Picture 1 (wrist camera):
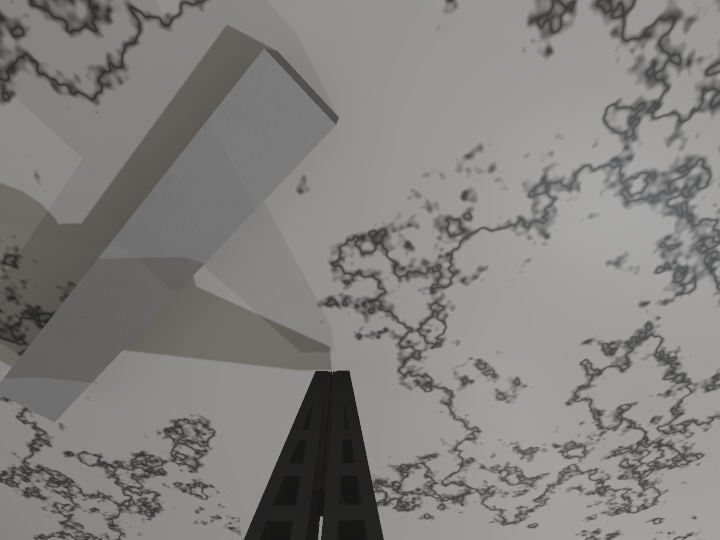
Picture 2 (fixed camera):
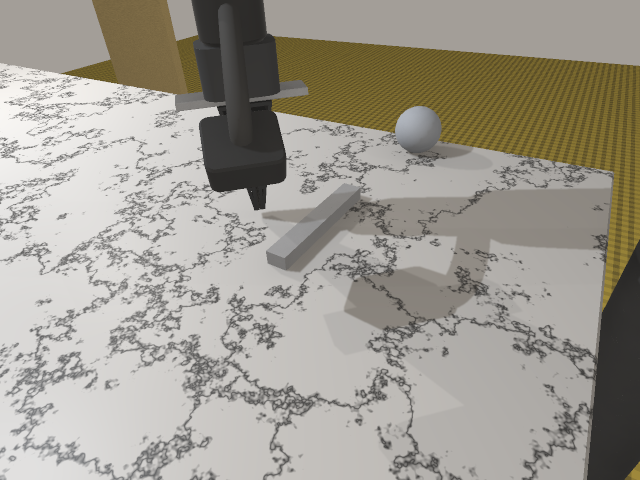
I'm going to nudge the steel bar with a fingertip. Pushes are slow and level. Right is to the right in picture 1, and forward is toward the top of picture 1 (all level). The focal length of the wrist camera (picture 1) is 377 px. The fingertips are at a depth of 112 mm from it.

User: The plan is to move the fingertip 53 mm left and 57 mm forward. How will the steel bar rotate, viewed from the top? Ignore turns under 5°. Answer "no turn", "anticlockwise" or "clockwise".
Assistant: anticlockwise

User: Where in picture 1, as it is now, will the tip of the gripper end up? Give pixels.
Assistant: (89, 195)

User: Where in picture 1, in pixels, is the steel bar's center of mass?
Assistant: (145, 270)

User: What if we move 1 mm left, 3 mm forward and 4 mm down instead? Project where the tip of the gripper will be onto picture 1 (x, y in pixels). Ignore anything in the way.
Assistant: (329, 367)

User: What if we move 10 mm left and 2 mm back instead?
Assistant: (299, 387)

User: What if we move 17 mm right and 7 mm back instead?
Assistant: (389, 400)

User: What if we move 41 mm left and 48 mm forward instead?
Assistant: (153, 232)
